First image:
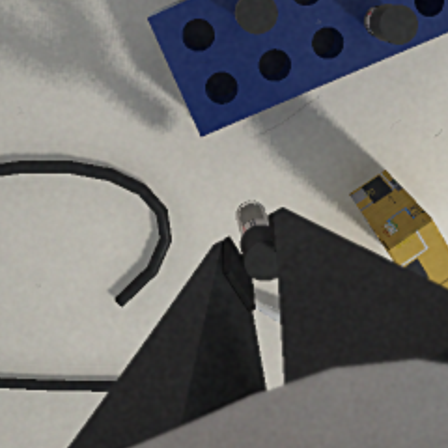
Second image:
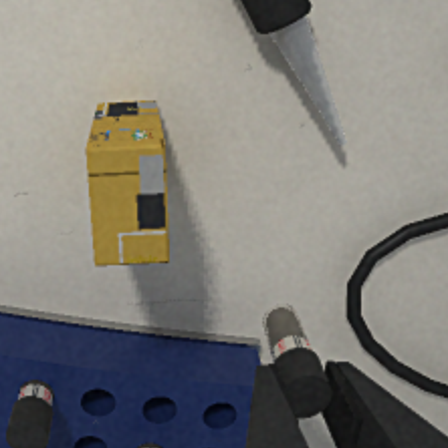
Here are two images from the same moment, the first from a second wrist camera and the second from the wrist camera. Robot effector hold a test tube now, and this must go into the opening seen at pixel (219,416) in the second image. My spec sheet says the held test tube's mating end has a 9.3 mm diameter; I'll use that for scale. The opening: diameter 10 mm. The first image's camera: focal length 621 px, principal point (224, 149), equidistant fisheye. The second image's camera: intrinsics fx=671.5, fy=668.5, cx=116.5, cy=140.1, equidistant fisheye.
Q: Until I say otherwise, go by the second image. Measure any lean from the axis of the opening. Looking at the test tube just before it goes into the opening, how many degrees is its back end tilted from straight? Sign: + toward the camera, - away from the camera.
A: +2°
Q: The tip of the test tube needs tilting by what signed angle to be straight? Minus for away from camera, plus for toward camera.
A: +2°
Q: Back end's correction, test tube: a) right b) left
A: a
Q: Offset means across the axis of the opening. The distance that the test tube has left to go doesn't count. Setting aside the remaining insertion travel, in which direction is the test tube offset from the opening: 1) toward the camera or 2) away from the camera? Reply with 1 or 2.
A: 1
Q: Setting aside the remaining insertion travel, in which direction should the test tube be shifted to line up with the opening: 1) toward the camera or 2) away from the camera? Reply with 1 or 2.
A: 2
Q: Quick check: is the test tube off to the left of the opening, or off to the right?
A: It's off to the right.
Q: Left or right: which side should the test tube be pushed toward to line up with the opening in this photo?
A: left
